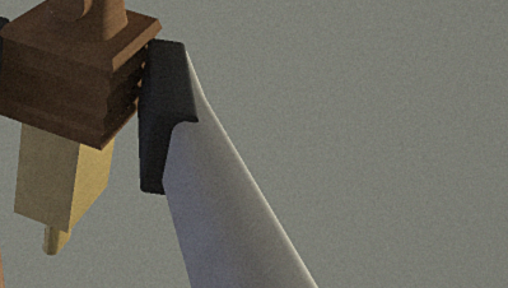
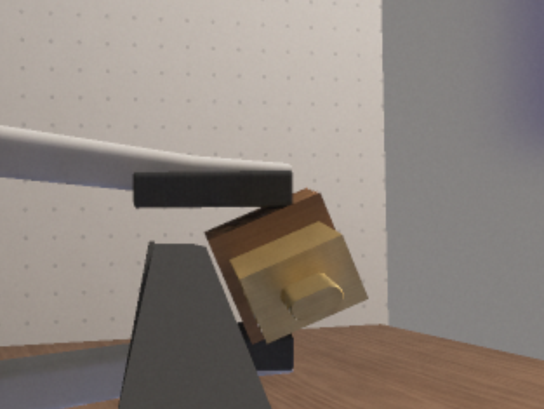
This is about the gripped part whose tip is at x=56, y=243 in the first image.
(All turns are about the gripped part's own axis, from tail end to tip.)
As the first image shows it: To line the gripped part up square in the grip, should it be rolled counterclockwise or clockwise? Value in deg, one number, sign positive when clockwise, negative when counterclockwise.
-22

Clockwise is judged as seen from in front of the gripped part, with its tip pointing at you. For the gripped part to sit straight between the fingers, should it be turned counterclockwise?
No

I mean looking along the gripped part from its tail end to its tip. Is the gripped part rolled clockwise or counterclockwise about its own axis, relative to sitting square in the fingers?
Clockwise

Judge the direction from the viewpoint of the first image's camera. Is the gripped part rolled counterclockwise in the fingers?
No
